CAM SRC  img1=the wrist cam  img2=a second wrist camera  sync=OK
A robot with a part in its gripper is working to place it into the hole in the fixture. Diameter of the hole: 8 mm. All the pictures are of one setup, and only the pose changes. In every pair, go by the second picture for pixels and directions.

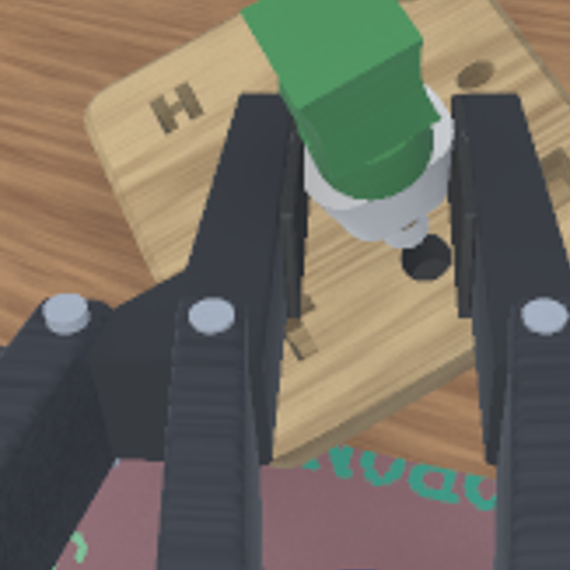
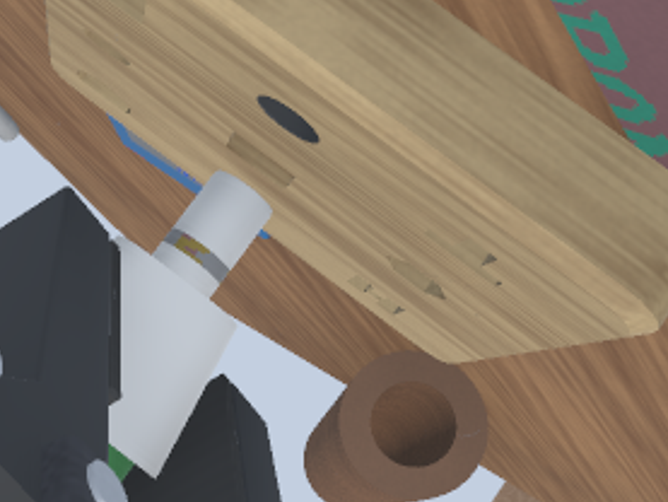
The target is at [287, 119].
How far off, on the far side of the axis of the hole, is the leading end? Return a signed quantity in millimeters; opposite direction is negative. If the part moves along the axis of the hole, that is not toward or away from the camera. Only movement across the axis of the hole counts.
3.2
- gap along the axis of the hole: 8.6 mm

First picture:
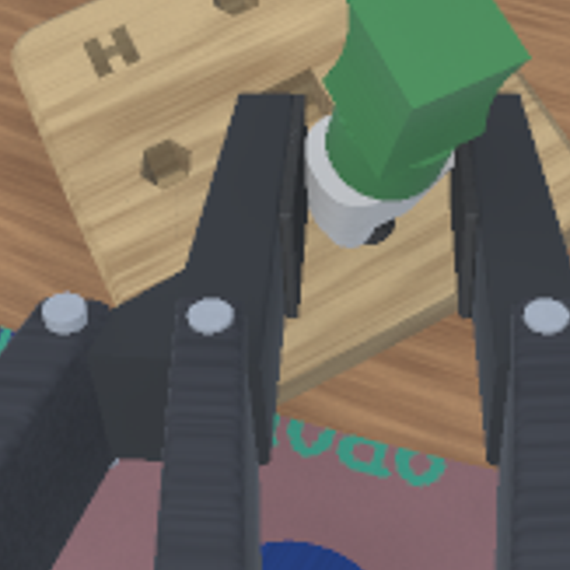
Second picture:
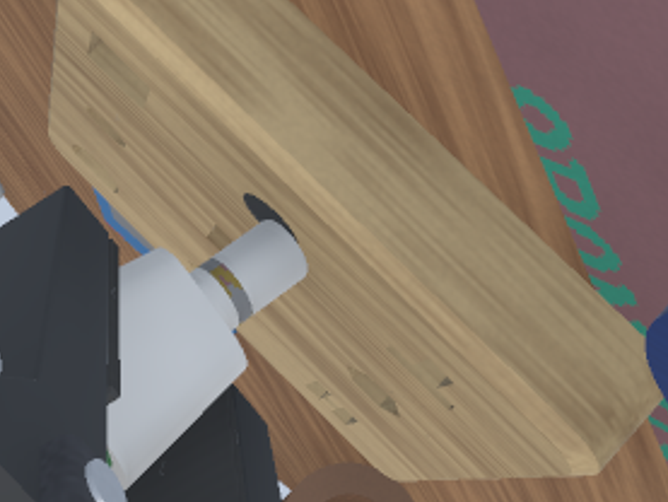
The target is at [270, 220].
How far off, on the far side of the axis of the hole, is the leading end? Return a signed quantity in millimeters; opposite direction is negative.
0.6
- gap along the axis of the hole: 0.8 mm

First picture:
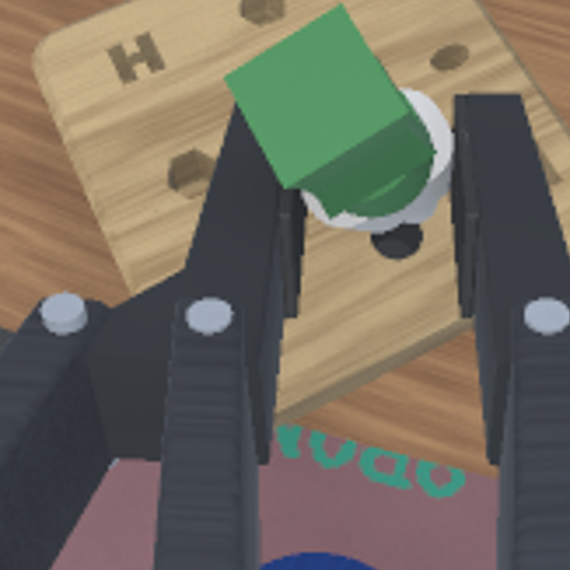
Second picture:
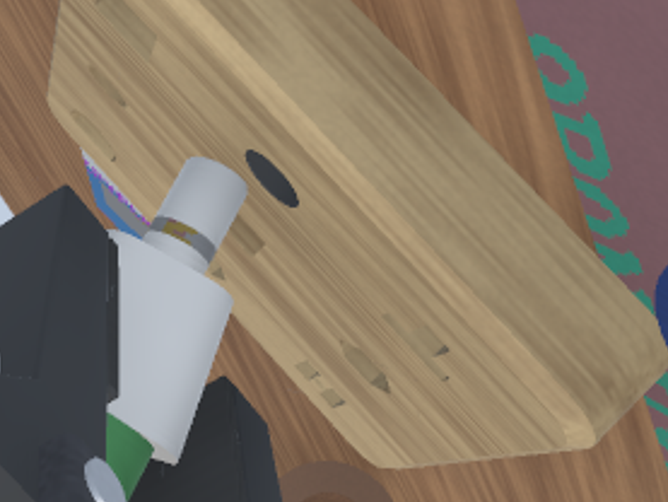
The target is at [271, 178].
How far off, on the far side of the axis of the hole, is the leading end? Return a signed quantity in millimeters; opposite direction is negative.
3.1
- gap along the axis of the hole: 3.4 mm

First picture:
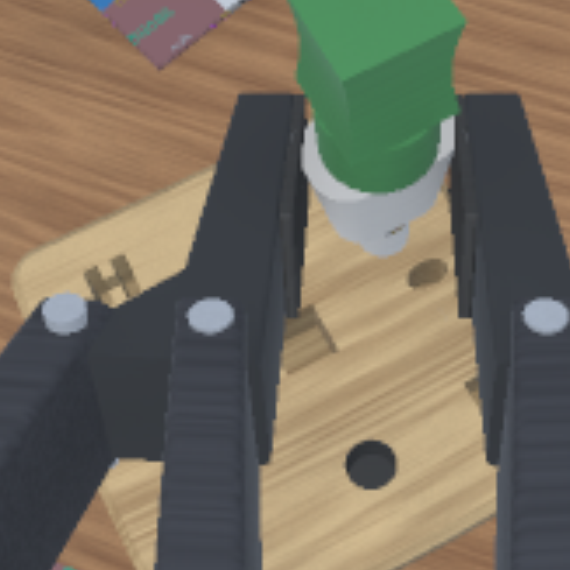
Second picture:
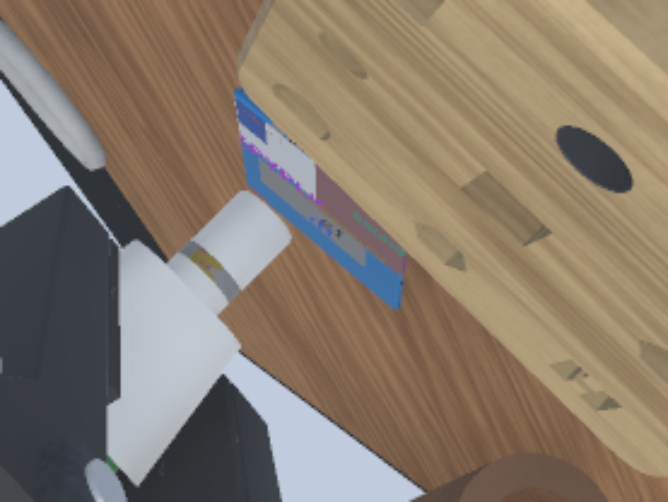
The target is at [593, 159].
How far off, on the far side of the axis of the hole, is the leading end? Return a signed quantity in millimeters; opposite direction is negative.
26.9
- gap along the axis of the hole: 18.1 mm

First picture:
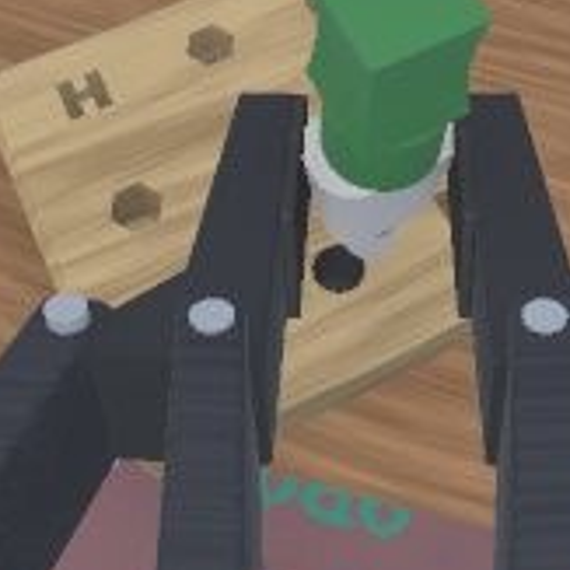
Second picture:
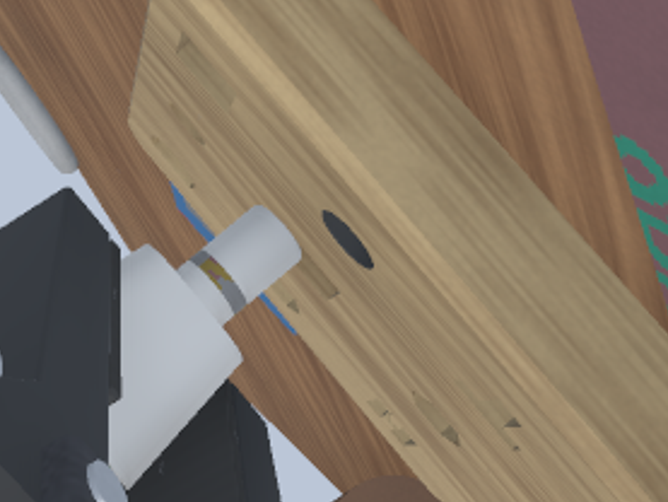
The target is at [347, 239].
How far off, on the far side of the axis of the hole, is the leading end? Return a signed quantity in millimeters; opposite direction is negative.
0.8
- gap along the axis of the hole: 5.0 mm
